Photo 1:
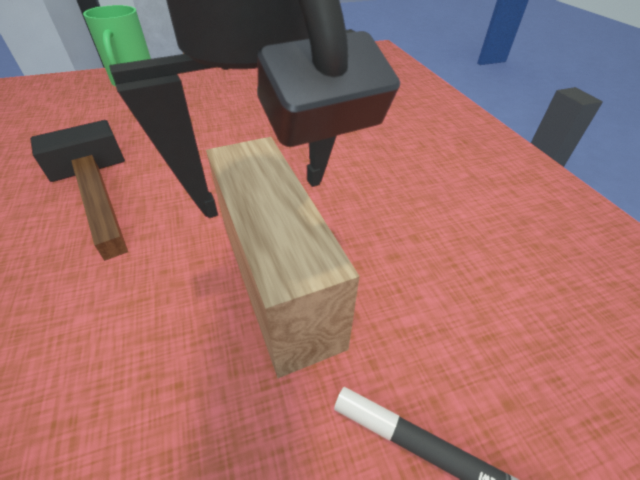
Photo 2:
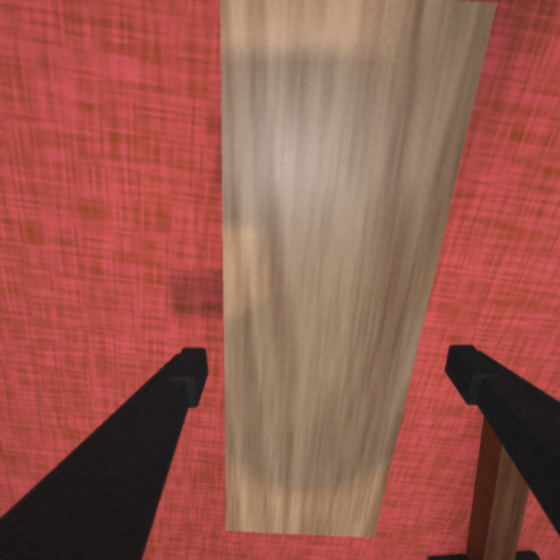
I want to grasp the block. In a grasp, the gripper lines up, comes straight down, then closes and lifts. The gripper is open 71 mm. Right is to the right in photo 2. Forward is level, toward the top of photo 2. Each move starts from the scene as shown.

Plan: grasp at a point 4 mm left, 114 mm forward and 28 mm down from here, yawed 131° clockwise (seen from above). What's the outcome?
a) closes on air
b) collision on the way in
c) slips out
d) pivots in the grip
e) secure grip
b

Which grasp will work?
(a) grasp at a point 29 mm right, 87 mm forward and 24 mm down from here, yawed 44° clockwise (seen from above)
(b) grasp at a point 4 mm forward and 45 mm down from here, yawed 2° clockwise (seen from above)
(b)

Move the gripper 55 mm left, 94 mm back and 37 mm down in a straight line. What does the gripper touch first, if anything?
The block

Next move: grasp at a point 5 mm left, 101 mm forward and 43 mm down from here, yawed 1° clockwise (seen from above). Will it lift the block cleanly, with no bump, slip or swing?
No.

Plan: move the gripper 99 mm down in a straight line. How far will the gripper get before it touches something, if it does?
About 90 mm

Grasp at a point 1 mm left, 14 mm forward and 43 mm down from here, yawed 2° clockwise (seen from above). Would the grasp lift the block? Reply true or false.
true

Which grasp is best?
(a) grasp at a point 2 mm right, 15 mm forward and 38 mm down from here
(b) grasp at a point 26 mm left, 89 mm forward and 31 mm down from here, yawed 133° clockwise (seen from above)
(a)

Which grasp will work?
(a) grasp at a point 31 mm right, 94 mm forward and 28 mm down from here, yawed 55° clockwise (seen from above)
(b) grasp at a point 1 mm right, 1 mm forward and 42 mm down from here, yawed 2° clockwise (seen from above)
(b)

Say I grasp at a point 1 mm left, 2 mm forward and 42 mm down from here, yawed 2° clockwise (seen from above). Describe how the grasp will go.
It's held firmly, and lifts cleanly.
